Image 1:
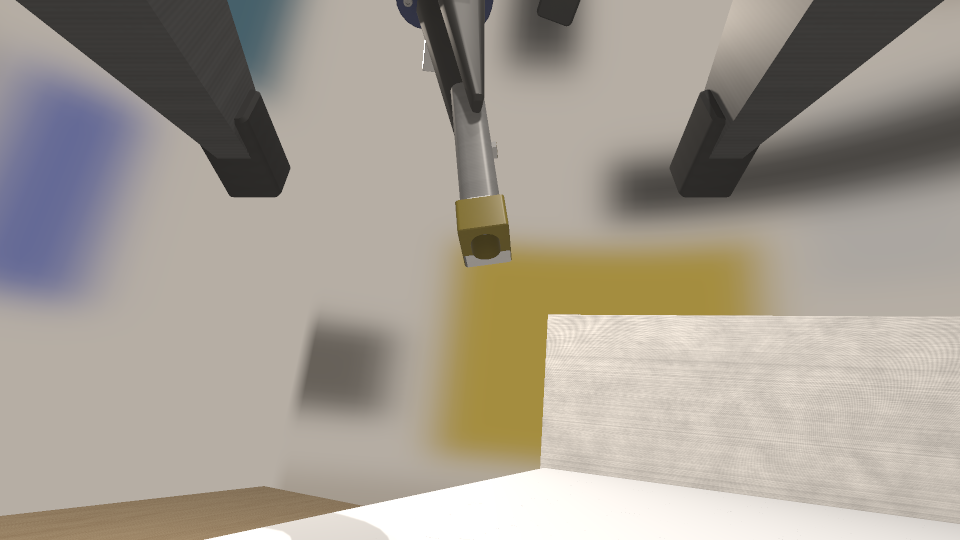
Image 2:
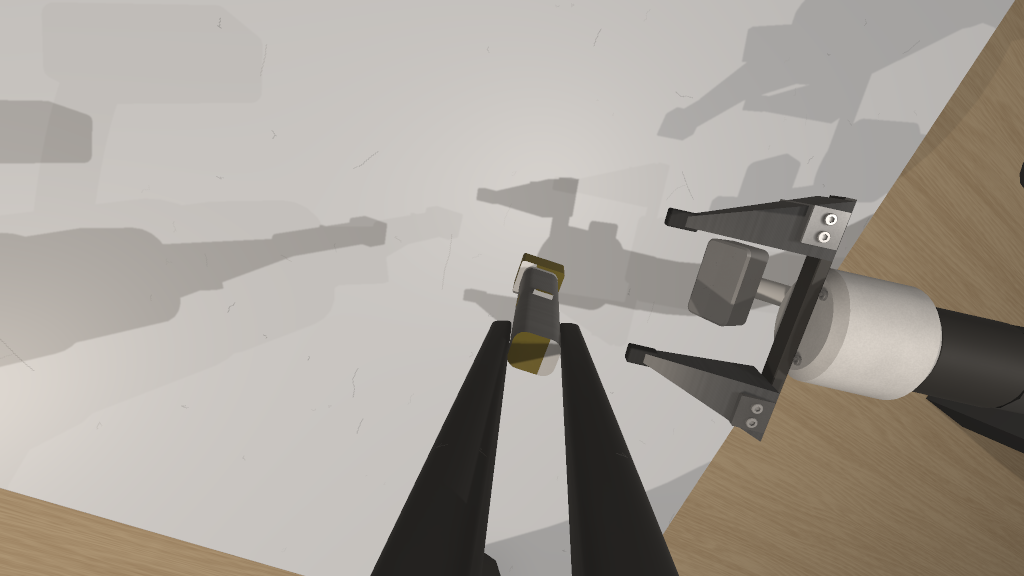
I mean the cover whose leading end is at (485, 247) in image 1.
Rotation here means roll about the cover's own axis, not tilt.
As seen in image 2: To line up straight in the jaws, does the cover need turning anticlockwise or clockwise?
anticlockwise
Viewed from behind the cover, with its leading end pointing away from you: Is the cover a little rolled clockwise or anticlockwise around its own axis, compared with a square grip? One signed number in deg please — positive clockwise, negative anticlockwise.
16.8
